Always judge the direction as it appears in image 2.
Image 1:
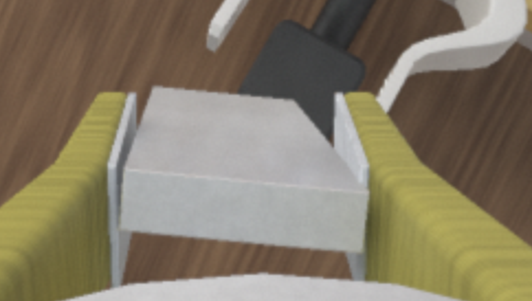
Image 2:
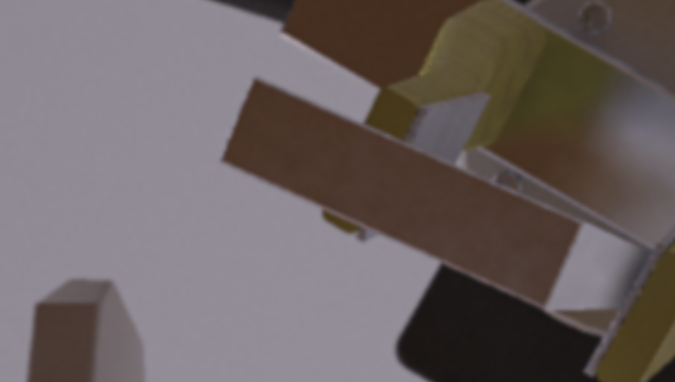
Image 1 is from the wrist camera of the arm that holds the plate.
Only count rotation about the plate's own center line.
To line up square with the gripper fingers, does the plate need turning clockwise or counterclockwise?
Clockwise
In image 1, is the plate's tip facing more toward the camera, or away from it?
Away
